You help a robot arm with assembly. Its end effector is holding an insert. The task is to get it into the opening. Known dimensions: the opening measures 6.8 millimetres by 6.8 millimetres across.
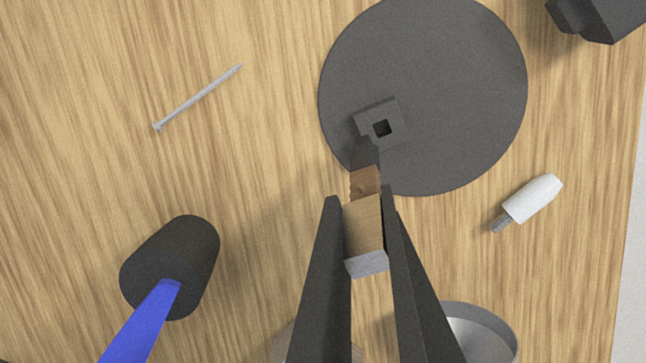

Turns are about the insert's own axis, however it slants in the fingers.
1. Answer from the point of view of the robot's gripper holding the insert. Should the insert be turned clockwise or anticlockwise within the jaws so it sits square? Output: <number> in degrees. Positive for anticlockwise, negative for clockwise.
-11.3

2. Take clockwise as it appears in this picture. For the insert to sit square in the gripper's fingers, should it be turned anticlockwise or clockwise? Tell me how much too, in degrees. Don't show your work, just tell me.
11.3° clockwise

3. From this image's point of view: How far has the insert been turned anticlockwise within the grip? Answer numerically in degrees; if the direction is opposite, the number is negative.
+11.3

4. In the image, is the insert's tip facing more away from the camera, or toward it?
Away
